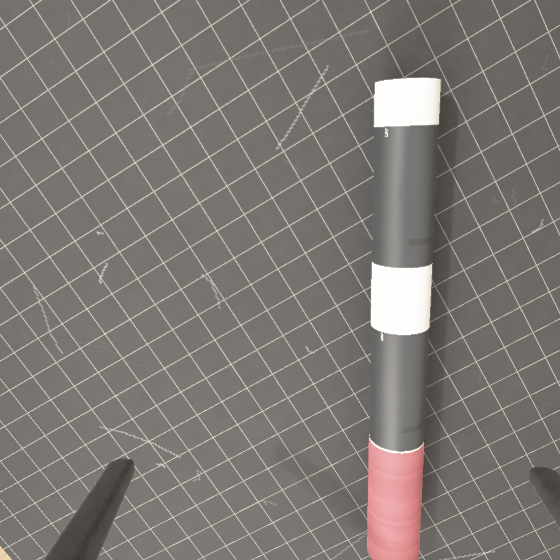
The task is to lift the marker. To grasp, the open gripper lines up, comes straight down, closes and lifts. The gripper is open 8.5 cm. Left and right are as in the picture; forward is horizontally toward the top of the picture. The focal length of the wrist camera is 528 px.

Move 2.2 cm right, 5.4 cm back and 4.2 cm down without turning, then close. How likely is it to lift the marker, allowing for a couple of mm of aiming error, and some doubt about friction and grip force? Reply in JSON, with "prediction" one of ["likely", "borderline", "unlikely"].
{"prediction": "likely"}

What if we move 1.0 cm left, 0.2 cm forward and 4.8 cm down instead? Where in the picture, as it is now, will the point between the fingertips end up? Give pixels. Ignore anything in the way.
(284, 369)

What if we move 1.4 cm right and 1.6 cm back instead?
(392, 532)

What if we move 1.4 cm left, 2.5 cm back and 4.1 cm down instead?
(272, 461)

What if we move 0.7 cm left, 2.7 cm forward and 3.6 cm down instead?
(297, 301)

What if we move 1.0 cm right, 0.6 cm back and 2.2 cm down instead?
(361, 439)

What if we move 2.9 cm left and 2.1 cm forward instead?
(194, 380)

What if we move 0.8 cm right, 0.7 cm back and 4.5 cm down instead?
(346, 400)
